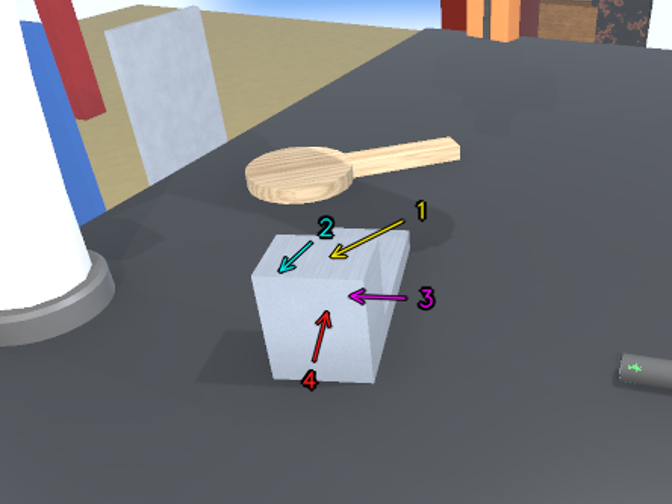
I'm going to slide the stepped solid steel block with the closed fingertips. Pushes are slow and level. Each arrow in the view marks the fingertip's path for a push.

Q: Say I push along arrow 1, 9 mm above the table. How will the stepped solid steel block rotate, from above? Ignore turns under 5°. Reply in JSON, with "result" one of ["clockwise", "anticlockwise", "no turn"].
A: {"result": "anticlockwise"}

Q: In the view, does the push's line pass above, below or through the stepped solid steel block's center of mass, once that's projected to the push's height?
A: Above it

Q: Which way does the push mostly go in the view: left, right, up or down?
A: left
